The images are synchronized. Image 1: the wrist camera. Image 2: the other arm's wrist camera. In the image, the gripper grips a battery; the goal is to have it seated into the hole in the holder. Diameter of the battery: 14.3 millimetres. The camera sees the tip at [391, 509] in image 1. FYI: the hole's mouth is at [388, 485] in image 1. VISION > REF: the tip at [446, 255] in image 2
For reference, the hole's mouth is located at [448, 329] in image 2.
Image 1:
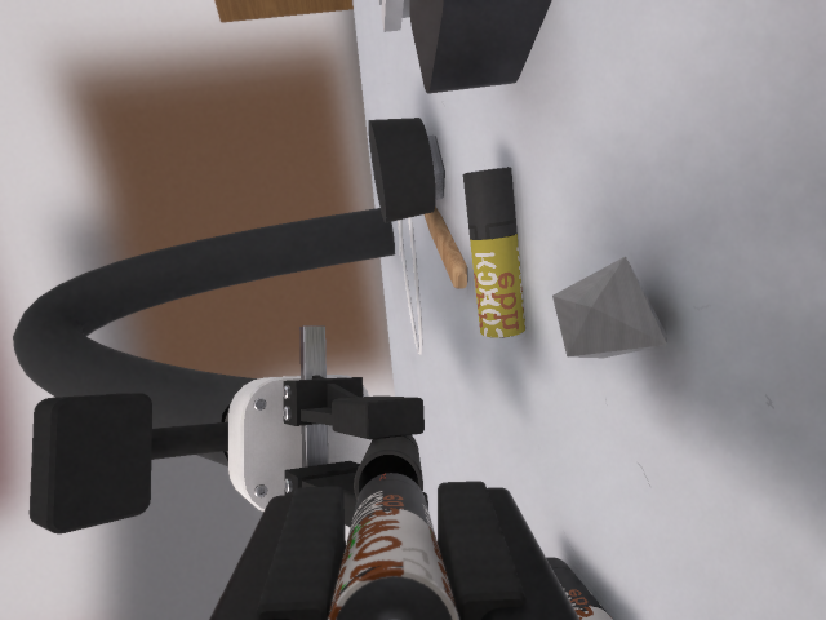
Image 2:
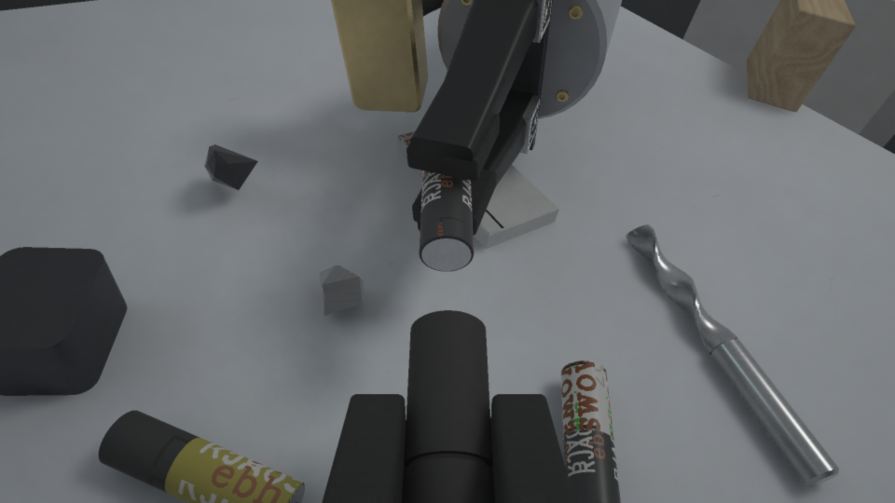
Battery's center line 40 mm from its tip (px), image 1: [392, 599]

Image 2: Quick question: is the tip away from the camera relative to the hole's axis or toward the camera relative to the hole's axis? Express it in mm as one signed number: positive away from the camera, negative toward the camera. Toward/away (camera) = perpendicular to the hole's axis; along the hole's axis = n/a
1.4

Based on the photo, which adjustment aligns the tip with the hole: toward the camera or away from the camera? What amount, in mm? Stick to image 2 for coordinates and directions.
Toward, 1.4 mm
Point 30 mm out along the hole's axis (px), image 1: [382, 521]
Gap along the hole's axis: 23.3 mm
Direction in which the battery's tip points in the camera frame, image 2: [0.00, 0.75, -0.66]
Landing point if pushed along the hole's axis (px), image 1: [394, 483]
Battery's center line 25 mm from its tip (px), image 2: [446, 190]
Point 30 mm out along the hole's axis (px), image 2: [448, 232]
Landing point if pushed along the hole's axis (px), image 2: [446, 333]

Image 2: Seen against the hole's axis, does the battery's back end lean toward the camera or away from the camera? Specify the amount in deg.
Away, 2.1°

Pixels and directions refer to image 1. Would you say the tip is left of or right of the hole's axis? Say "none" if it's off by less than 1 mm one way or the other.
Right

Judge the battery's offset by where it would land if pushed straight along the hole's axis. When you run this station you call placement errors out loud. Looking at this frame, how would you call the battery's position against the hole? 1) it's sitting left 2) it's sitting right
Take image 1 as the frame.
2
